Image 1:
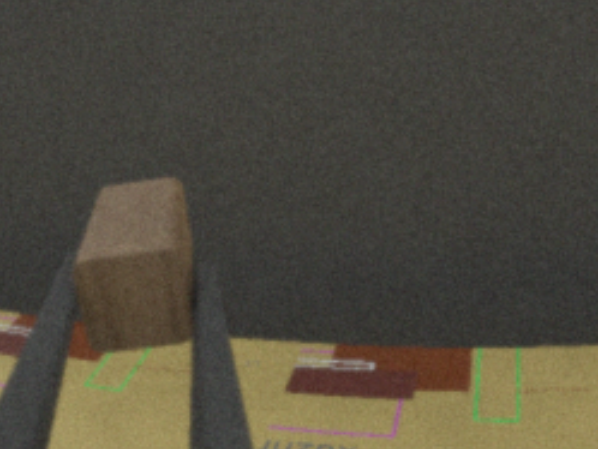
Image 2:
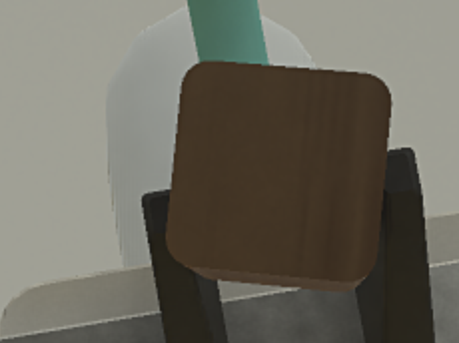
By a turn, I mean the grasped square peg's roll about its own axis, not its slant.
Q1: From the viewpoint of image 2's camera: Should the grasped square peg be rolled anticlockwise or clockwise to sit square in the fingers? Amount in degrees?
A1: 16° anticlockwise

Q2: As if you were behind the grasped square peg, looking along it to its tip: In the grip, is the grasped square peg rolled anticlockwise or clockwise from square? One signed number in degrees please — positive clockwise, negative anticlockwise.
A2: -16

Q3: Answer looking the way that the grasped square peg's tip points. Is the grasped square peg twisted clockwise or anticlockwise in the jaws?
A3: Anticlockwise

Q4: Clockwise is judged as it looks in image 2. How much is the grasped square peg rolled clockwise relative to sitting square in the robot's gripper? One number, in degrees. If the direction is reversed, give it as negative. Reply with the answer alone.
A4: 16
